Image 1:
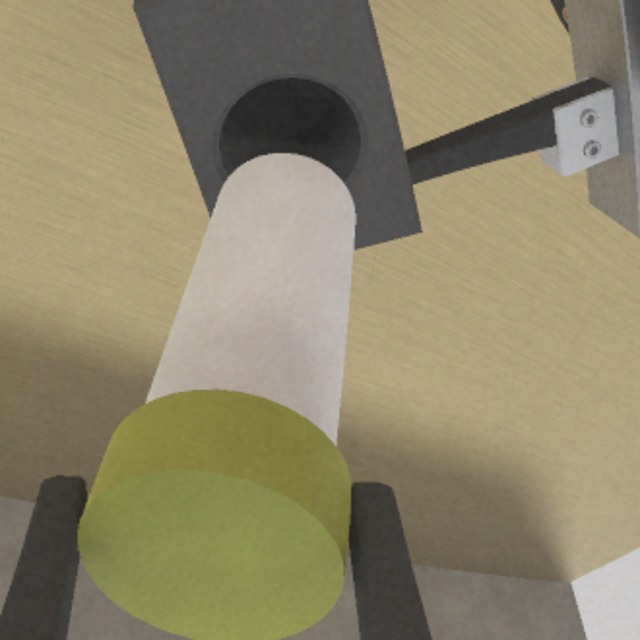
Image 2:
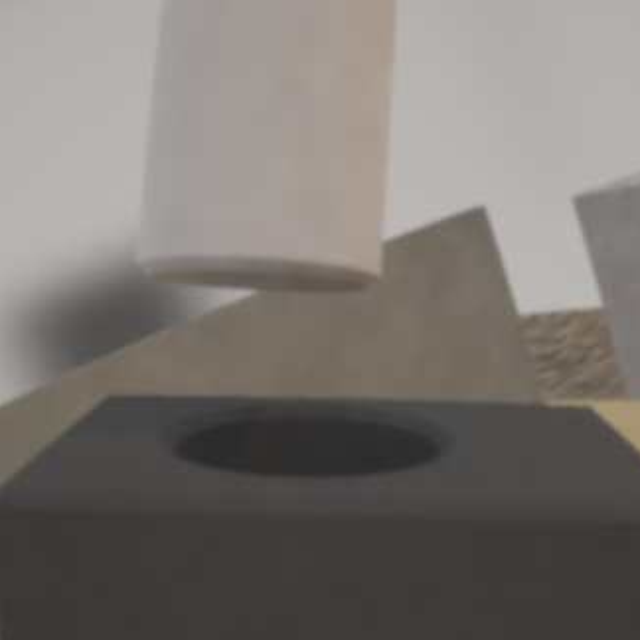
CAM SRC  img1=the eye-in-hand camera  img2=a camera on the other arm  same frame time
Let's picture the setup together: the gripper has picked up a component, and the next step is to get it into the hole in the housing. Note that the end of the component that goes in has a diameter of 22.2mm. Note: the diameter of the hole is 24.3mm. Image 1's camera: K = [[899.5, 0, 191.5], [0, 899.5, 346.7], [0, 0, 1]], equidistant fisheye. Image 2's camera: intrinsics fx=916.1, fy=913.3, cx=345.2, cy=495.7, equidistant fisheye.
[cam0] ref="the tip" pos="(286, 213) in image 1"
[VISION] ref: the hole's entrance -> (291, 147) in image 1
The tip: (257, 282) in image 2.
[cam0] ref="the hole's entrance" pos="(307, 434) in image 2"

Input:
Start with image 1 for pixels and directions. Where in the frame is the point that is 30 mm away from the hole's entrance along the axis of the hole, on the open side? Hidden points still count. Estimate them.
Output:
(309, 233)
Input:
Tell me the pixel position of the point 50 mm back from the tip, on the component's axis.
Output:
(241, 423)
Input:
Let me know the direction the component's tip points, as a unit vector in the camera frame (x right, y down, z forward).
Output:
[0.19, -0.60, 0.78]
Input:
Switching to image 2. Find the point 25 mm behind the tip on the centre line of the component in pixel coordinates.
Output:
(277, 26)
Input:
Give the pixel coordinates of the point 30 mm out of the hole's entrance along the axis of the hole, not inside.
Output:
(312, 98)
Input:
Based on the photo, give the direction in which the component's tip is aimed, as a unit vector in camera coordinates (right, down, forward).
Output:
[-0.06, 0.99, 0.14]
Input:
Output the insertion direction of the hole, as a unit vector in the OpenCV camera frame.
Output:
[-0.02, 0.95, 0.31]
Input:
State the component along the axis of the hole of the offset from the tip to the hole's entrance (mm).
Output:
13.5 mm
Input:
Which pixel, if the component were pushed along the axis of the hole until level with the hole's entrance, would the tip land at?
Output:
(257, 425)
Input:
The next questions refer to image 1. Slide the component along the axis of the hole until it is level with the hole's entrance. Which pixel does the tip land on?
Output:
(279, 176)
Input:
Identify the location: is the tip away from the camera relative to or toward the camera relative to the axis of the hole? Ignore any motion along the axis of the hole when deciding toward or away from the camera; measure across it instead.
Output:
Away
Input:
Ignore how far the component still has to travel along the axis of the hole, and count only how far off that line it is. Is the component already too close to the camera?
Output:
No
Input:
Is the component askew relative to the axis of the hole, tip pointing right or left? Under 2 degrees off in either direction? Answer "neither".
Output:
Right
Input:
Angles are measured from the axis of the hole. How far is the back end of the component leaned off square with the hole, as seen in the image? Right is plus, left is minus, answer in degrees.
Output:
-10°
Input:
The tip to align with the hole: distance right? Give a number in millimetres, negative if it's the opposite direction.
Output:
2.8
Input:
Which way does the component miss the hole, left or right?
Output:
left
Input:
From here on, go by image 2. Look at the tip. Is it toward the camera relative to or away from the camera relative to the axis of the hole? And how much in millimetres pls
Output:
Away, 3.6 mm
